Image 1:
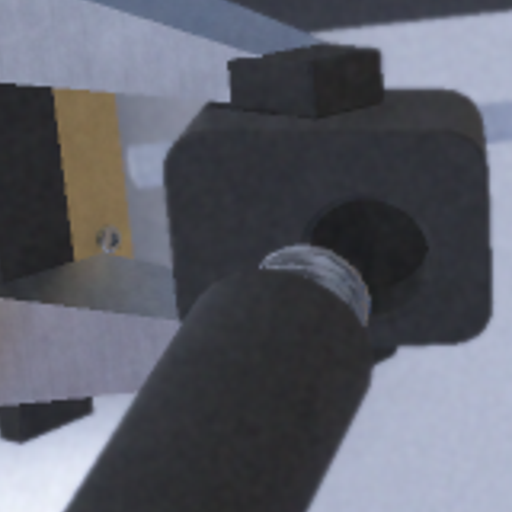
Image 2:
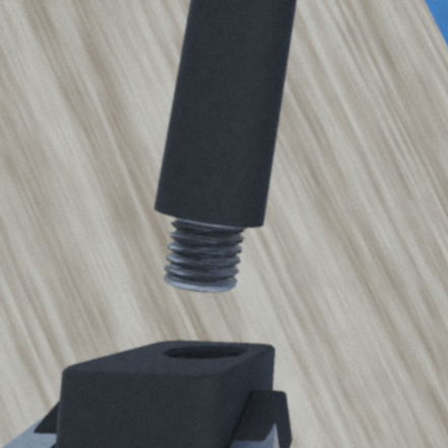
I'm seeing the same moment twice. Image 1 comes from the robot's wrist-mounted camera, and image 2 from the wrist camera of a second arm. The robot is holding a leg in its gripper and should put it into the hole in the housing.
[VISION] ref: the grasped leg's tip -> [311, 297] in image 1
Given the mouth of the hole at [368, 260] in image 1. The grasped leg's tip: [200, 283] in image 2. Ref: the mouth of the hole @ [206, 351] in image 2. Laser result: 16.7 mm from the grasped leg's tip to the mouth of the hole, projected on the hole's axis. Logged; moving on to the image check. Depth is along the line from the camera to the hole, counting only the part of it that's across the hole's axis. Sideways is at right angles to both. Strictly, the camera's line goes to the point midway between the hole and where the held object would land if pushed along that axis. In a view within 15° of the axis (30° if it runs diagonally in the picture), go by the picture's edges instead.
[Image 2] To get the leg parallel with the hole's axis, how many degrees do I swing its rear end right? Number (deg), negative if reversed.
-5
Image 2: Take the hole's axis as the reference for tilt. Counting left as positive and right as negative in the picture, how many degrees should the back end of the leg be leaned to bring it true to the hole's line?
5°
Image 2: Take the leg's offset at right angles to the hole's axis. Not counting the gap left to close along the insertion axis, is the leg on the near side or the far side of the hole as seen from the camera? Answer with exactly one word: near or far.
near
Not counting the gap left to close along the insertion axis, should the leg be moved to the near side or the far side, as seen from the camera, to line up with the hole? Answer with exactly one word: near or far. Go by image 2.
far
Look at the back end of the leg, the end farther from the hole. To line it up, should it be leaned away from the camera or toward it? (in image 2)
Away
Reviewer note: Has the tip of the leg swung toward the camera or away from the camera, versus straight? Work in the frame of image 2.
The tip has swung 13° away from the camera.
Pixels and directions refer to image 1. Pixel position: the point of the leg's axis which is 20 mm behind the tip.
[270, 370]
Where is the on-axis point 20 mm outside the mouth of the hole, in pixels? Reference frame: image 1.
[361, 301]
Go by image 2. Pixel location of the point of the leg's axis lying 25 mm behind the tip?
[217, 176]
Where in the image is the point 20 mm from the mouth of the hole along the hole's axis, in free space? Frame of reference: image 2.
[211, 269]
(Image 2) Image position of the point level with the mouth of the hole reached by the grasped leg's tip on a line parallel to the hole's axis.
[195, 356]
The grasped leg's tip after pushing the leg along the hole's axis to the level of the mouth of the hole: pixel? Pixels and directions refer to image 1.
[321, 263]
